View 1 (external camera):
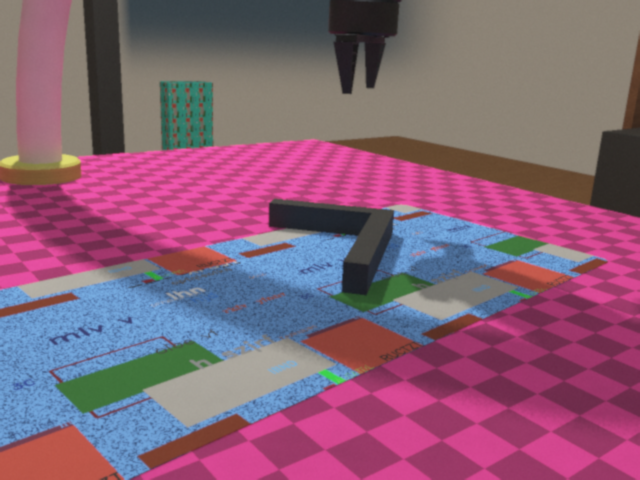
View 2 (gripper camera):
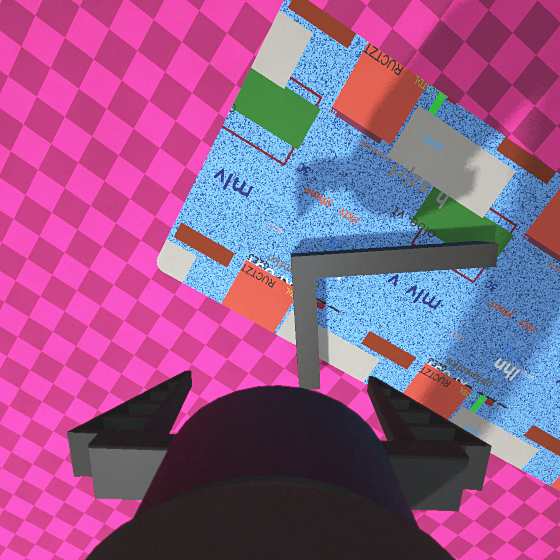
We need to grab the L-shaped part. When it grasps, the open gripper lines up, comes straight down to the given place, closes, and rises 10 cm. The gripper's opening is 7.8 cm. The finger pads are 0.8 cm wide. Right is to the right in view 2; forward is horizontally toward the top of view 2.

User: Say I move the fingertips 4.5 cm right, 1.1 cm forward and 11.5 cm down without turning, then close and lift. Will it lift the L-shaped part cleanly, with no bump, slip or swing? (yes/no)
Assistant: yes

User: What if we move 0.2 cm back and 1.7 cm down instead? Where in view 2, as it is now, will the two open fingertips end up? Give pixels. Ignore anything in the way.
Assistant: (203, 363) and (357, 368)

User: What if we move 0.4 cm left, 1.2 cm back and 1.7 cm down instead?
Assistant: (196, 381) and (349, 385)

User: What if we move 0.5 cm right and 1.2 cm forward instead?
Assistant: (200, 352) and (380, 358)

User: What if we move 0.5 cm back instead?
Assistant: (192, 389) and (367, 394)
